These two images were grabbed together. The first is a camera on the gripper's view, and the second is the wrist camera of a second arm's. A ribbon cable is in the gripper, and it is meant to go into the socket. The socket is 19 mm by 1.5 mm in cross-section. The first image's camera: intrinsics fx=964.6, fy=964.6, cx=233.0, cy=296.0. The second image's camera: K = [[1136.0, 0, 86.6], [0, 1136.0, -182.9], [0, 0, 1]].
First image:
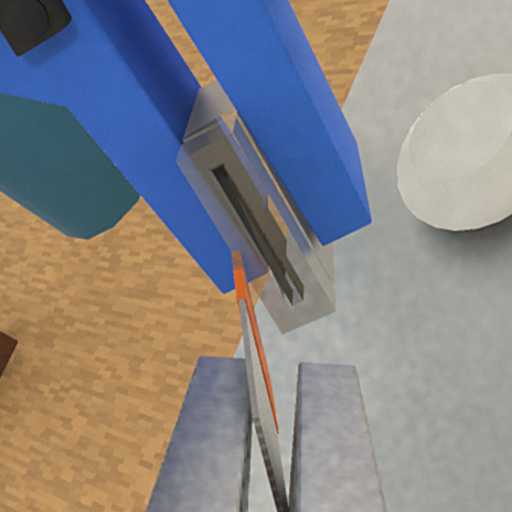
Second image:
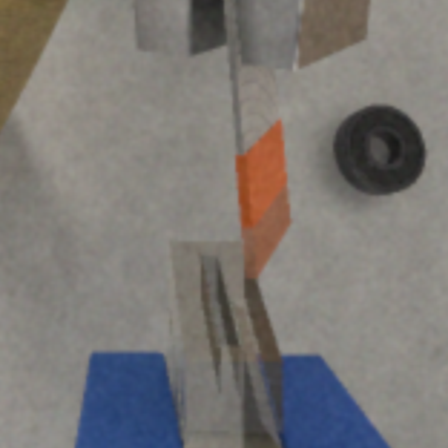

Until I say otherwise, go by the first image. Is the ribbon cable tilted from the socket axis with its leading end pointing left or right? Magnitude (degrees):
left, 7°
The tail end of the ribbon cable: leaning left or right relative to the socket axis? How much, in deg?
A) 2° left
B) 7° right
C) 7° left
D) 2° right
B
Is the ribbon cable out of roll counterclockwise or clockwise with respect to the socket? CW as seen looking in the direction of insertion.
clockwise
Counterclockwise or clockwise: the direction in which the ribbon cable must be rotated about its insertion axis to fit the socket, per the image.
counterclockwise
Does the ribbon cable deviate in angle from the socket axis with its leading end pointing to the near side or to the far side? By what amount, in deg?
near side, 2°
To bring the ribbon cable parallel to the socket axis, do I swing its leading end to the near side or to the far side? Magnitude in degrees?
far side, 2°
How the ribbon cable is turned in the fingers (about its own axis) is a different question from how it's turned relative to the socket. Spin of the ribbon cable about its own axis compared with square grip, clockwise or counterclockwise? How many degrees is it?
counterclockwise, 13°
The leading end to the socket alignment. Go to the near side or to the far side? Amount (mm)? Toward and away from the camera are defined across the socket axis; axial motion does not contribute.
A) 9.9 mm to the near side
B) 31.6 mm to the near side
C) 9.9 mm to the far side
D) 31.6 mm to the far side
A
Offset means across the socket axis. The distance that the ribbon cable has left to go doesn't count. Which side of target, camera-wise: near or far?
Far.
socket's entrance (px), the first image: (258, 239)
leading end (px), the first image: (252, 318)
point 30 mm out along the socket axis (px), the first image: (242, 396)
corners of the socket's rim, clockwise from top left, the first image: (211, 171), (222, 165), (303, 302), (292, 307)
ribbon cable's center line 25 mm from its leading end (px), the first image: (271, 464)
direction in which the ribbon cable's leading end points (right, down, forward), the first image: [-0.06, -0.53, 0.84]
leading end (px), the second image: (270, 248)
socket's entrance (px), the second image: (218, 293)
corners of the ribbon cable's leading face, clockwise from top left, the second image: (281, 223), (291, 223), (257, 279), (245, 278)
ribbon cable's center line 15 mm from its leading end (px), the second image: (255, 79)
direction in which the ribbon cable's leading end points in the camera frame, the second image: [0.07, 0.99, -0.12]
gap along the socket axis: 0.8 mm
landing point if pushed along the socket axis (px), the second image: (270, 258)
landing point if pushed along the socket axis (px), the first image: (252, 314)
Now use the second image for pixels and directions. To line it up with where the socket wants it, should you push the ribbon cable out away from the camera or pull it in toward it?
Pull in
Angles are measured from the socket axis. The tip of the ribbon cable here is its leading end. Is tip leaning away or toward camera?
toward
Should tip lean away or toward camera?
away
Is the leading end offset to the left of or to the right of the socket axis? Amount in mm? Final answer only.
right, 4.4 mm
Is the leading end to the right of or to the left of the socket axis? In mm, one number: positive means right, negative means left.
4.4
